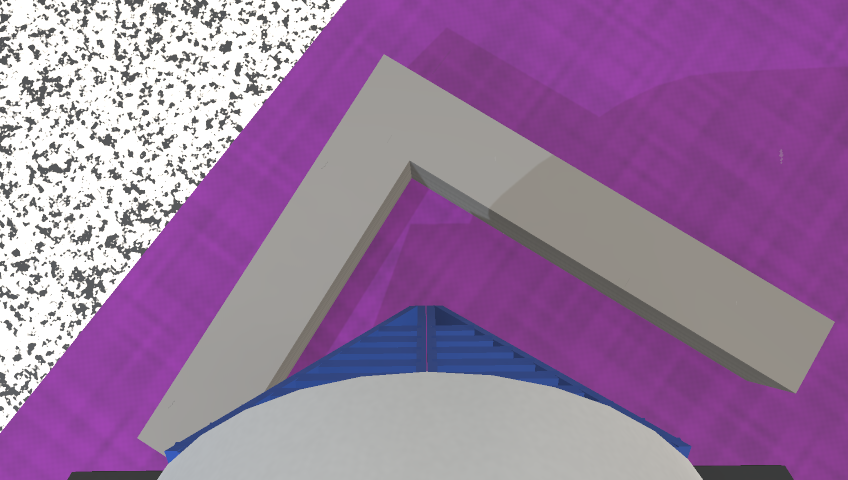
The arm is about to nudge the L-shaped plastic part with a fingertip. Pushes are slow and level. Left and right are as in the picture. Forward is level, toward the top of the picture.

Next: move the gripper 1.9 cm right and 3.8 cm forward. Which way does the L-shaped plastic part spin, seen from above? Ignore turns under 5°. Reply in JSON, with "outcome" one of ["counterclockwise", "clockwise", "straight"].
{"outcome": "straight"}

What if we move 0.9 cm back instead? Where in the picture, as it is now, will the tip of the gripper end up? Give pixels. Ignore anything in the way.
[426, 365]

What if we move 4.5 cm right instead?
[649, 318]

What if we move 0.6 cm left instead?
[396, 318]

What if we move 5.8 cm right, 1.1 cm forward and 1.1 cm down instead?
[685, 267]

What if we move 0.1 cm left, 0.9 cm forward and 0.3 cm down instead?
[419, 276]
